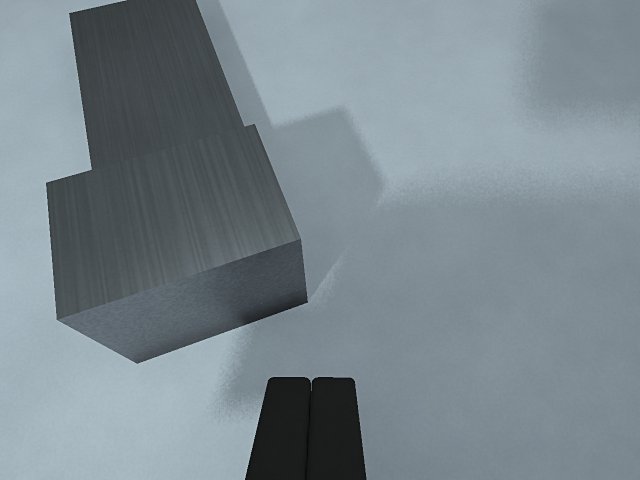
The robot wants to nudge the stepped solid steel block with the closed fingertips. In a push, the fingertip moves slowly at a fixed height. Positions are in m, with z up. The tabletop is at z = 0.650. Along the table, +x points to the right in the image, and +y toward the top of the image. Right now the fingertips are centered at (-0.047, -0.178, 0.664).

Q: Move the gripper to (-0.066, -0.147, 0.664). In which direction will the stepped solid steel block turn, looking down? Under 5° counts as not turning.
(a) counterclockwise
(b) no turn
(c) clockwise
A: b
